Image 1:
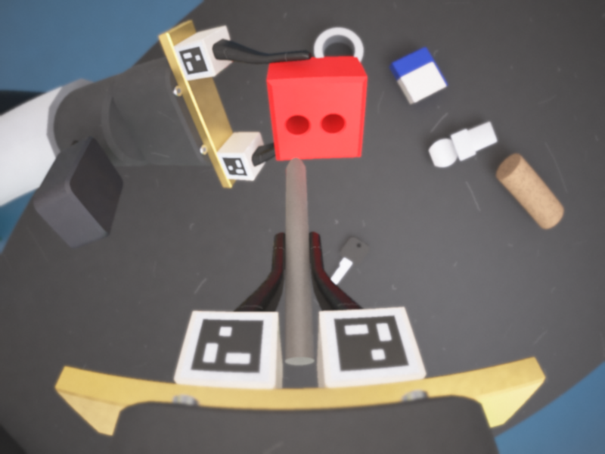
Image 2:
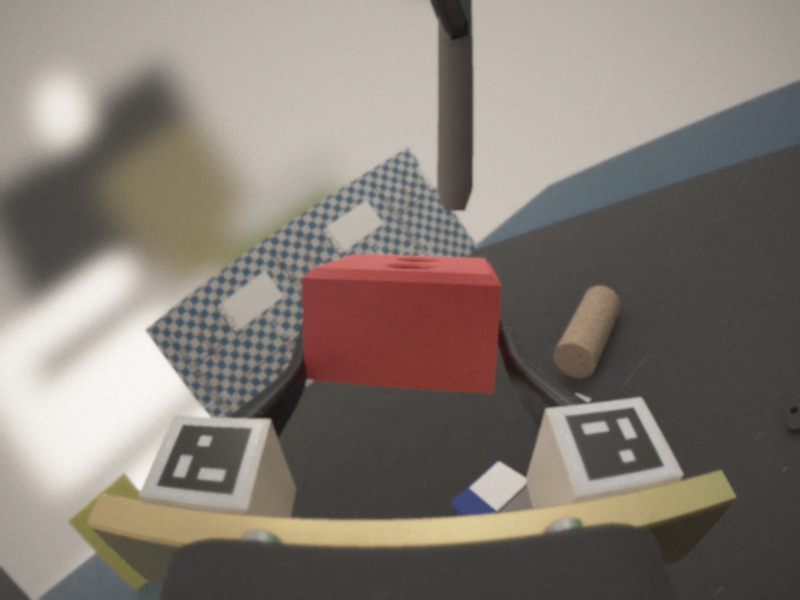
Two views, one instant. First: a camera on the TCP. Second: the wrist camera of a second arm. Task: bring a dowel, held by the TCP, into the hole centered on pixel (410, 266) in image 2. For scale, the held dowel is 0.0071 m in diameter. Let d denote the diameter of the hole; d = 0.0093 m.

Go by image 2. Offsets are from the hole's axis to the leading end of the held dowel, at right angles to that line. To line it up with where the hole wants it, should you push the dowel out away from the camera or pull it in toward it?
Push out

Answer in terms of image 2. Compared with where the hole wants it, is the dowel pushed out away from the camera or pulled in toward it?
Pulled in

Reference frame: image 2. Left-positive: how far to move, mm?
8.5 mm

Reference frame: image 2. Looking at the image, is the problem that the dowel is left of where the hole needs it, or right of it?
It's right of it.

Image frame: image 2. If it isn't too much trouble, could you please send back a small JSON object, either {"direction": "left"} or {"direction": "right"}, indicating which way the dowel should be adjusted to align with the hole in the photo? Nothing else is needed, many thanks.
{"direction": "left"}
